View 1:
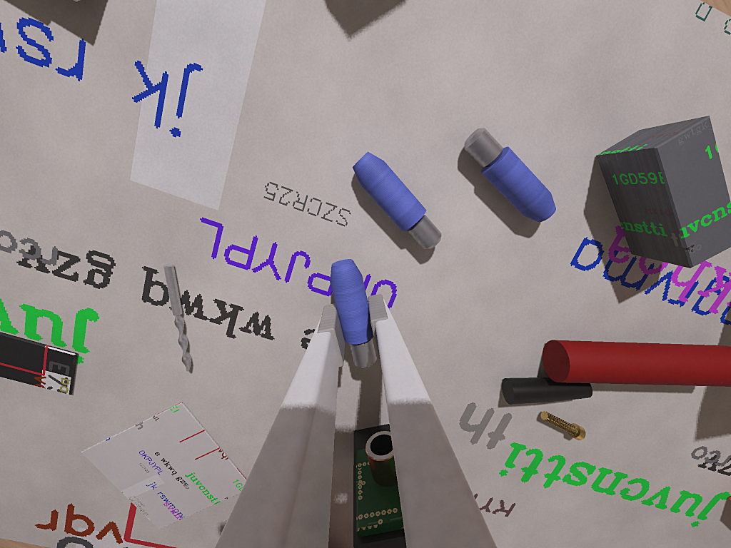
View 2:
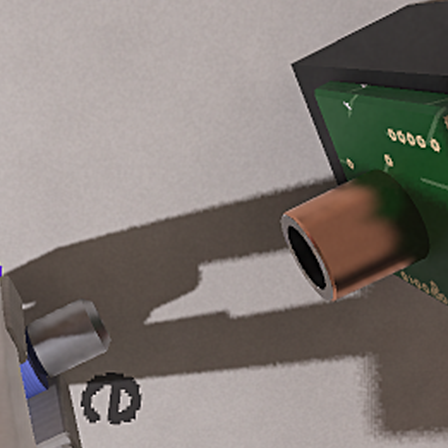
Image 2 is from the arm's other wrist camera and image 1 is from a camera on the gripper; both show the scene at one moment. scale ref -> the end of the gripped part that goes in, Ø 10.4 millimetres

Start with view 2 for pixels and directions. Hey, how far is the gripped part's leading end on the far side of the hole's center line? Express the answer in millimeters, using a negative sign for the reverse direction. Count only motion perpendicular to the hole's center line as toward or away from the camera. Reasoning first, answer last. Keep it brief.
View 2: tip at (102, 320), hole at (306, 257)
View 1: tip at (366, 363), hole at (382, 444)
Let g be the gap along the axis, d the offset away from view 2's camera, and s the offset downward in view 2
s ≈ -5.2 mm
In view 2 it looks 35.1 mm out along the axis: 0.97 g + 0.23 d + 0.01 s = 35.1
In view 1 it looks 32.6 mm out along the axis: 0.7 g + 0.68 d - 0.22 s = 32.6
Solving: g = 33.4 mm, d = 11.8 mm
So: 11.8
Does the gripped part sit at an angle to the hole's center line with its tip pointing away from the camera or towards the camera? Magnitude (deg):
0°
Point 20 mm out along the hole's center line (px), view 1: (373, 407)
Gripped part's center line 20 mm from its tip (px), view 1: (356, 323)
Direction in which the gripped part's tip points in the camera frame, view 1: [0.20, 0.94, 0.28]
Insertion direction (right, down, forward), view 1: [0.20, 0.94, 0.28]
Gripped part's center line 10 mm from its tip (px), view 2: (51, 344)
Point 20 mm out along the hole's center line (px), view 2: (189, 313)
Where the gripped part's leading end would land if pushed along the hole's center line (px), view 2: (275, 236)
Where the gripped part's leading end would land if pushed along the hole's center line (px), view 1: (379, 422)
